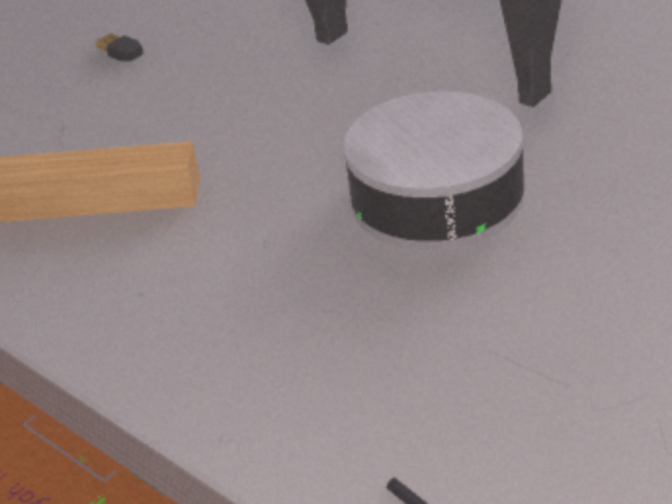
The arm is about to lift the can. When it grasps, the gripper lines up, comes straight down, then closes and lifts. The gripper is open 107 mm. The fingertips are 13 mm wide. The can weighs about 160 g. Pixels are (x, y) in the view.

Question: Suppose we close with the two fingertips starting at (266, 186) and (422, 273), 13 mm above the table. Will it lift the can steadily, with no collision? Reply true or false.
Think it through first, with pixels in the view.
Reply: Way in: clear.
Between the pads: nothing. They close 10 mm to the side of it.
Answer: false
